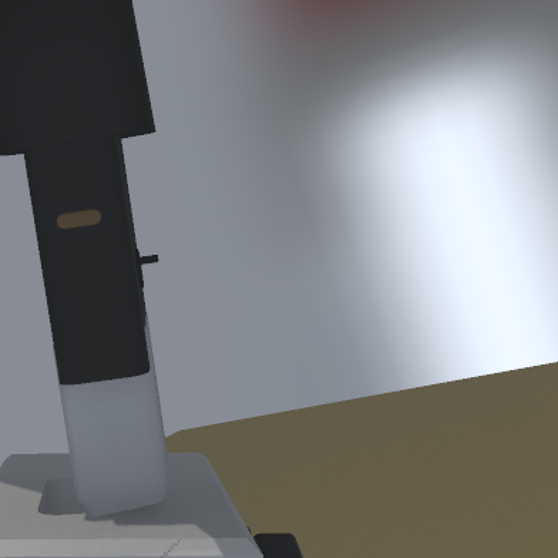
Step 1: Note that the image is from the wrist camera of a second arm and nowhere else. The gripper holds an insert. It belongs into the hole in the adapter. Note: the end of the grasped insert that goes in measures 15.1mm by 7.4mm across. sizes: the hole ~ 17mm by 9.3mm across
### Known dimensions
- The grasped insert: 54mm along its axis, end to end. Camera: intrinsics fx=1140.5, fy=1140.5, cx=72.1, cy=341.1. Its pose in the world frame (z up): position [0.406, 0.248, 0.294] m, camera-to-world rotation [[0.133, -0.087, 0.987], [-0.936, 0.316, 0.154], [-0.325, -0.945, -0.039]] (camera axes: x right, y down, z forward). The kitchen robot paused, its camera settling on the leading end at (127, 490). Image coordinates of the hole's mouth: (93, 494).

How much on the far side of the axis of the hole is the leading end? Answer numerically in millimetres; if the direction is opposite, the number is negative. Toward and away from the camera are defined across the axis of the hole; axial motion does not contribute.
-4
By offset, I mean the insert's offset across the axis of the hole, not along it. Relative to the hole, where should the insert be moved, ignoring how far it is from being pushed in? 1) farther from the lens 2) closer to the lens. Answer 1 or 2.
1
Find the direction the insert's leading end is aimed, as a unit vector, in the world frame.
[0.08, 0.19, -0.98]
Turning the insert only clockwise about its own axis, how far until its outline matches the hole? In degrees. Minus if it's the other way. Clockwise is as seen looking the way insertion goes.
-3.1
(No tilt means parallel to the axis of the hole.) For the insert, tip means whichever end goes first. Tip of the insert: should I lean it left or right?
Left.
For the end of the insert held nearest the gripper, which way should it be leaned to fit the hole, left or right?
right
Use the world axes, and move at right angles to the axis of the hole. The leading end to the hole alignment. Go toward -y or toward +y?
+y
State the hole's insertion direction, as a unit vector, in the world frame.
[-0.03, 0.31, -0.95]
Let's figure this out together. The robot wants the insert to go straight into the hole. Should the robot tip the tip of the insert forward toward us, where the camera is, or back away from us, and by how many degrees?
Forward toward us, 5.3 degrees.
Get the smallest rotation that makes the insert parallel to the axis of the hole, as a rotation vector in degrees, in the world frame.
[7, 6, 2]
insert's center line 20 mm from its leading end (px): (92, 259)
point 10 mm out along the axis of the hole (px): (92, 383)
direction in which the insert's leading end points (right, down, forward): [0.15, 0.98, 0.14]
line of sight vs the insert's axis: 74.0°
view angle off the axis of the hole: 79.0°
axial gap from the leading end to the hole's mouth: 1 mm
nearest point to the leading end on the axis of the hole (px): (93, 482)
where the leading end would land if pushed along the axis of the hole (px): (127, 503)
